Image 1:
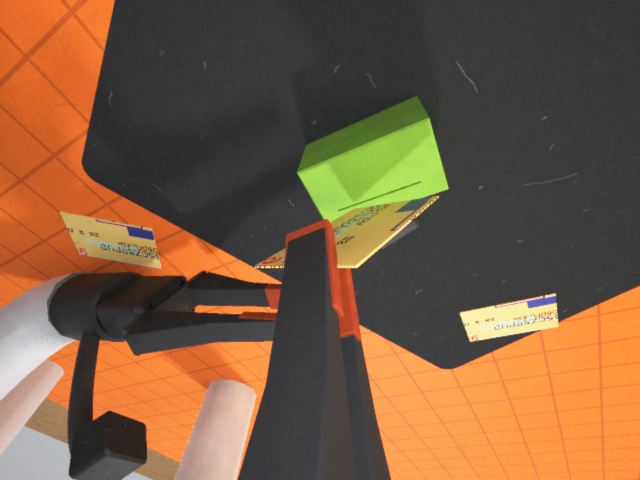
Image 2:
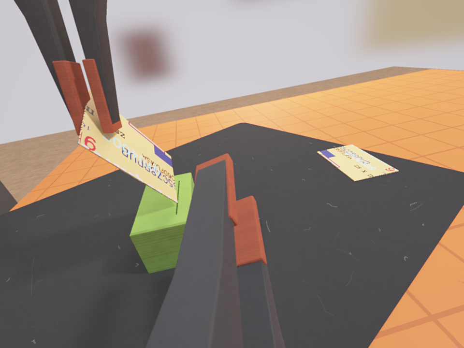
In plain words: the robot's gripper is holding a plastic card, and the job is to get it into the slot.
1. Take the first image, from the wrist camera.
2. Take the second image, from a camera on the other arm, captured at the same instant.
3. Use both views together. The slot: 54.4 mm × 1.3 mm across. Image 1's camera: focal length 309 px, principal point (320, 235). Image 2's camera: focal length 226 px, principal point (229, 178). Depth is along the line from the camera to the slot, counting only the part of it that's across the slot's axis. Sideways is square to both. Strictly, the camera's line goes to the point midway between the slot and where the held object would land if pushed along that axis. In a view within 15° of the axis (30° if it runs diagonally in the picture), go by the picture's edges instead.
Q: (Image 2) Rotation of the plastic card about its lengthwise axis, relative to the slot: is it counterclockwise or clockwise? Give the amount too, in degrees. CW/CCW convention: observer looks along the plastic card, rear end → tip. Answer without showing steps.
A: Clockwise, 1 deg

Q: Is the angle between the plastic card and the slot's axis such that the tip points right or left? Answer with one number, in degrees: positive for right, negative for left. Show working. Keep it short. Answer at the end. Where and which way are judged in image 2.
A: Tip at (173, 178)
50 mm back along its center line: (130, 147)
If it were straight, that would be at (156, 124)
The difference has a component of 30.9 px left
At about 1.38 px/mm, that's 30.9 / 1.38 = 22.4 mm
Its rear end leans asin(22.4 / 50) = 27° that way, so its tip points right
=> 27

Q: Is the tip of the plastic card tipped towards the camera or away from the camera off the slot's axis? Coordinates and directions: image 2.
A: Away

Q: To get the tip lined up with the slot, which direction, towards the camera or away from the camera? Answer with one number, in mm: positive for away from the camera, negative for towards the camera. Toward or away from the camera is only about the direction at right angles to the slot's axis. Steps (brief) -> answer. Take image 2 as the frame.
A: Image 2: tip at (173, 178), slot at (177, 195)
Image 1: tip at (392, 203), slot at (377, 197)
Let g be the gap along the axis, d the offset away from image 2's camera, and s the offset to the right in image 2
s ≈ 1.3 mm
In image 2 it looks 16.0 mm out along the axis: 0.85 g + 0.52 d = 16.0
In image 1 it looks 8.4 mm across the axis (right is positive): 0.89 d + 0.45 s = 8.4
Solving: g = 13.5 mm, d = 8.8 mm
=> -8.8
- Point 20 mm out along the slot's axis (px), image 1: (378, 215)
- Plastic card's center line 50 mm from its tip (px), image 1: (347, 233)
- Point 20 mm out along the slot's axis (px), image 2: (171, 176)
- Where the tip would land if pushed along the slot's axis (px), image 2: (177, 190)
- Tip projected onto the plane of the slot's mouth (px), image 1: (390, 191)

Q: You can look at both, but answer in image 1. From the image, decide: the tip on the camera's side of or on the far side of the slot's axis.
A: Camera's side

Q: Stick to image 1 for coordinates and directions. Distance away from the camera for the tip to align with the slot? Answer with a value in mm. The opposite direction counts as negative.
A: 2.5
